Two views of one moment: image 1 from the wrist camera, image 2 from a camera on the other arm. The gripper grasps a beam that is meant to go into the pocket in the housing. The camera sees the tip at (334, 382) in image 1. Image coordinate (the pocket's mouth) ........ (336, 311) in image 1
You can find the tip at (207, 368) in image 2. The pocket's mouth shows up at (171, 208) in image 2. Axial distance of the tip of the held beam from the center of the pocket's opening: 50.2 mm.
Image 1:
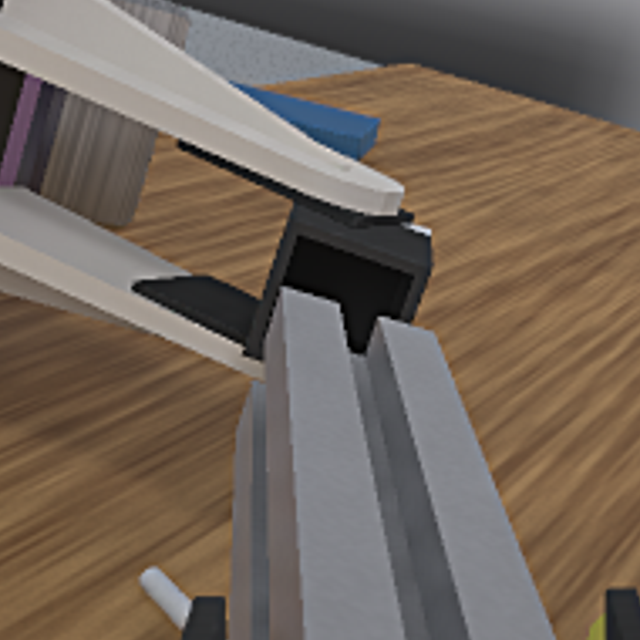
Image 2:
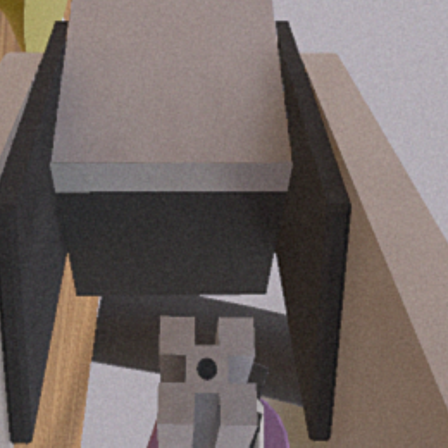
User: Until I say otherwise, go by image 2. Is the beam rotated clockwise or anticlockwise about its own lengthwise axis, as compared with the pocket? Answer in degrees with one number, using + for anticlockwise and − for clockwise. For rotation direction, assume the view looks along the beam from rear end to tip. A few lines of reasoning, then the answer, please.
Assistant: Across its tip, its midline runs from (158, 368) to (255, 369)
Matched to the pocket, that would run from (158, 369) to (255, 368)
So it's rolled about 1° anticlockwise
So: 1

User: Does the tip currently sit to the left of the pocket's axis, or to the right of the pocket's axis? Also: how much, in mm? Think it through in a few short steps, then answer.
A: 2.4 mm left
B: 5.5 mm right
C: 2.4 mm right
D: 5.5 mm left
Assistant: Tip at (207, 368), pocket at (171, 208)
Gap along the axis ≈ 50.2 mm
Pushed straight in, it lands at (221, 208)
Its miss has a component of 50.1 px to the right
Scale that way ≈ 9.04 px/mm
Offset = 50.1 / 9.04 = 5.5 mm
So: B

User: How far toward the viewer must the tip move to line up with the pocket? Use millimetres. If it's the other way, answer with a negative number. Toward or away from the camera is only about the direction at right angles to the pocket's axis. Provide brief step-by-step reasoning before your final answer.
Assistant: Image 2: tip at (207, 368), pocket at (171, 208)
Image 1: tip at (334, 382), pocket at (336, 311)
Let g be the gap along the axis, d the offset away from image 2's camera, and s the offset to the right in image 2
s ≈ 5.5 mm
In image 2 it looks 23.5 mm out along the axis: 0.47 g - 0.88 d + 0.06 s = 23.5
In image 1 it looks 0.9 mm across the axis (right is positive): 0.99 d + 0.1 s = 0.9
Solving: g = 50.0 mm, d = 0.4 mm
So: 0.4

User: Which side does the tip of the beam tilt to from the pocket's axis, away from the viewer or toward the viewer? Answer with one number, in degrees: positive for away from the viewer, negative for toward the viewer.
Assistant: -5
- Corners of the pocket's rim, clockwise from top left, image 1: (298, 233), (415, 275), (373, 387), (259, 347)
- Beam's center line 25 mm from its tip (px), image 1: (349, 479)
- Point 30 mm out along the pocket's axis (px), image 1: (325, 376)
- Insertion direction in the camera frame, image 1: [0.00, -0.33, 0.94]
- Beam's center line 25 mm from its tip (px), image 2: (202, 403)
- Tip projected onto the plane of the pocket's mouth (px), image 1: (351, 271)
